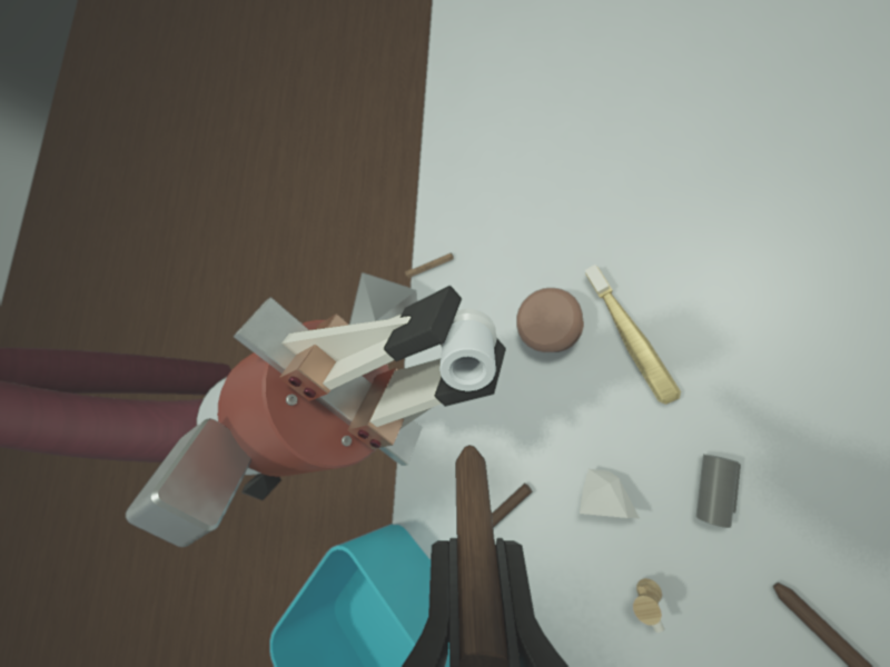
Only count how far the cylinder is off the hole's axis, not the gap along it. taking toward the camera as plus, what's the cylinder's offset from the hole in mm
-21 mm
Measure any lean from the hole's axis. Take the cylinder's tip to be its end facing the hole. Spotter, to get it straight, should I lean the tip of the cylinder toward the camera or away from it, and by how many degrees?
Toward the camera, 6.6°
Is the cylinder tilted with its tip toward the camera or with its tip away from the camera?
It's tilted 6.6° with its tip away from the camera.
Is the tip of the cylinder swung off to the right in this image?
No.
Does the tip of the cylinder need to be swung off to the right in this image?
Yes.
